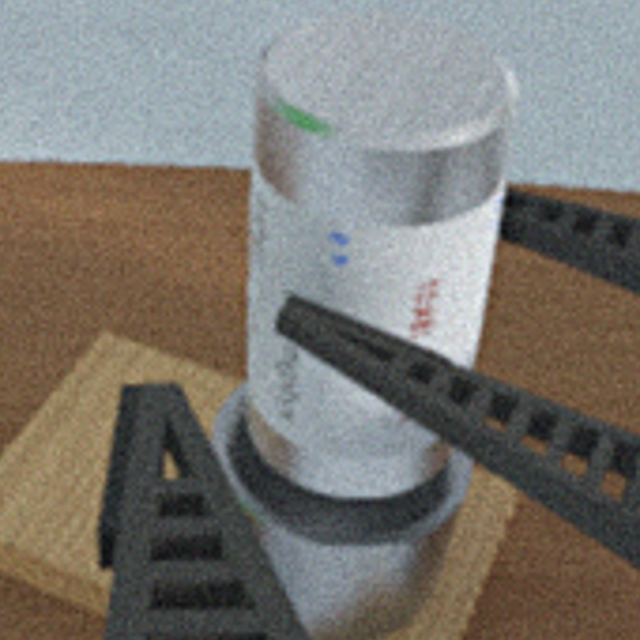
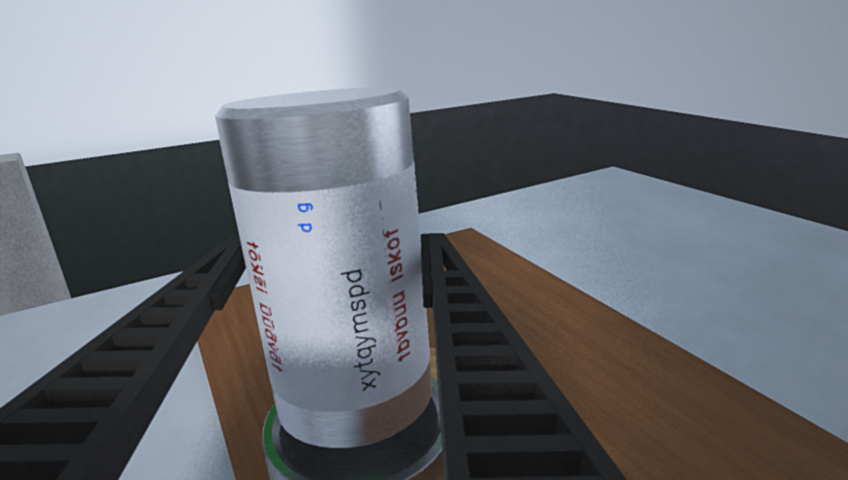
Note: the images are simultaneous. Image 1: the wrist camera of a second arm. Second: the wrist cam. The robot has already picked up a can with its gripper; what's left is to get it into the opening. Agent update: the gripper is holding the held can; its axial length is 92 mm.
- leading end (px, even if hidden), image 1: [353, 422]
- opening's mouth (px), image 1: [343, 446]
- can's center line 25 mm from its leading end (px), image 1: [361, 340]
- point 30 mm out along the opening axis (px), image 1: [362, 349]
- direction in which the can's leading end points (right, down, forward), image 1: [-0.02, 0.71, 0.70]
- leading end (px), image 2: [356, 397]
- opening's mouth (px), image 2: [359, 414]
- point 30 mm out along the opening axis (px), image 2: [351, 337]
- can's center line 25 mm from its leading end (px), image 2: [346, 327]
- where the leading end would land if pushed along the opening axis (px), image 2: [358, 417]
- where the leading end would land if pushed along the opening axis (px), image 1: [348, 448]
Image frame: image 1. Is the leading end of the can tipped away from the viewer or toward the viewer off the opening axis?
away
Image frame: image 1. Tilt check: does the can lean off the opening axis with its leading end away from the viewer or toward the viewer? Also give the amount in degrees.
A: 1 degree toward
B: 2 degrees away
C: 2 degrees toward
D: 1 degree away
B
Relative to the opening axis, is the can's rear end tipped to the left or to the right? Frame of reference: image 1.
left
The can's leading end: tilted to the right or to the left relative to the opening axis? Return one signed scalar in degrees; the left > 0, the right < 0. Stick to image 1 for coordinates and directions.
-4
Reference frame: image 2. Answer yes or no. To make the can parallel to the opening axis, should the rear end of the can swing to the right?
yes
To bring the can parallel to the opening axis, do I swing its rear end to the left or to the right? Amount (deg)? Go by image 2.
2 degrees right
